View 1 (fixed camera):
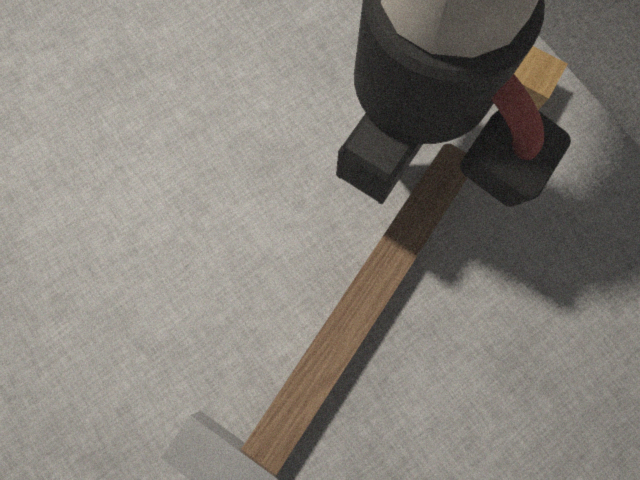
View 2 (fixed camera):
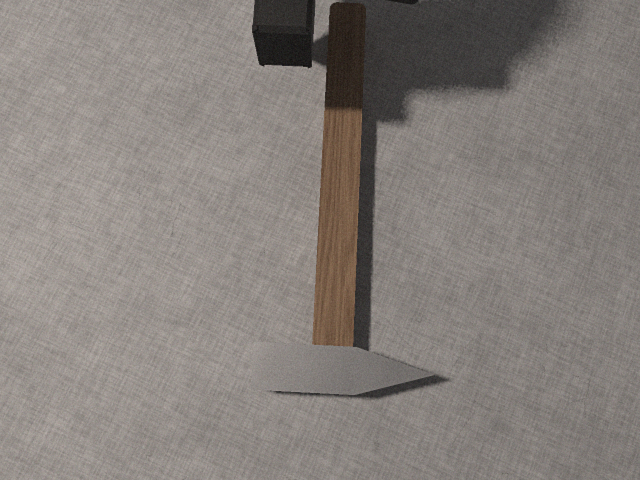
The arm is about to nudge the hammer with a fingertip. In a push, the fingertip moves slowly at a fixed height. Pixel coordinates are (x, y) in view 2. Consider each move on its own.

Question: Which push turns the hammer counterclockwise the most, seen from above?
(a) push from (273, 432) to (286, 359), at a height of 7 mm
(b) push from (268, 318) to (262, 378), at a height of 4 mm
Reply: (b)

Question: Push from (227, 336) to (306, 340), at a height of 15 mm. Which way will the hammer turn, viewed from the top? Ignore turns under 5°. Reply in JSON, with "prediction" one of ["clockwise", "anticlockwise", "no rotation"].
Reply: {"prediction": "no rotation"}

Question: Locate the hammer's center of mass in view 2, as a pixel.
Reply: (327, 341)

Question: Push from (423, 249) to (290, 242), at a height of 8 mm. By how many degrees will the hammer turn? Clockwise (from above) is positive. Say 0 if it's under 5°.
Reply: -31

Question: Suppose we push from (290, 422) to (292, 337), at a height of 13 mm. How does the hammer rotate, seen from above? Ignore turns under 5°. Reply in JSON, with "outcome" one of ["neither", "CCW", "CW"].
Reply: {"outcome": "CW"}

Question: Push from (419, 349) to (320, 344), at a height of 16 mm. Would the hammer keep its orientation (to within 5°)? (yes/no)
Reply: yes

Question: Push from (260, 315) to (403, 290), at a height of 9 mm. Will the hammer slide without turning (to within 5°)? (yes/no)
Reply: no

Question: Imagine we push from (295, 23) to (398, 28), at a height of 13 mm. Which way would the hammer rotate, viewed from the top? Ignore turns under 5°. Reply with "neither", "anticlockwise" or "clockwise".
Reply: clockwise

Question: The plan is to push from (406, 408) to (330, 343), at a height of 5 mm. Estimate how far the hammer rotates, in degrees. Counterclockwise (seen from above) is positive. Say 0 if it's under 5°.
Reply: 18

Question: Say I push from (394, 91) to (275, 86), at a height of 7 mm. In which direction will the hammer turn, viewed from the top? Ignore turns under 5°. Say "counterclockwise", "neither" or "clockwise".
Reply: counterclockwise

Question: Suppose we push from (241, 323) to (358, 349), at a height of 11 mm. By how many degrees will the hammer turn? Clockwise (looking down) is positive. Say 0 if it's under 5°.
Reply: 0

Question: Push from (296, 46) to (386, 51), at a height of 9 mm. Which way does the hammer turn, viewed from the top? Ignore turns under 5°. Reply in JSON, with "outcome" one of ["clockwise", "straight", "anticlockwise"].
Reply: {"outcome": "clockwise"}

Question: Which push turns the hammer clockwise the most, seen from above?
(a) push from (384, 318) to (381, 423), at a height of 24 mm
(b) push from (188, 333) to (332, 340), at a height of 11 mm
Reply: (a)
